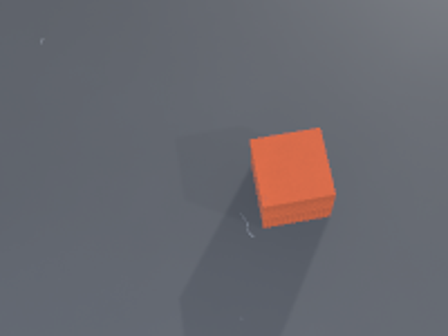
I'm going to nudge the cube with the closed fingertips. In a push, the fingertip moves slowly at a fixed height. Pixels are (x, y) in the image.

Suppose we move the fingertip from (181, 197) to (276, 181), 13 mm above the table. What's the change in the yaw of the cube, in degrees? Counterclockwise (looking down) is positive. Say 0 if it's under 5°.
0
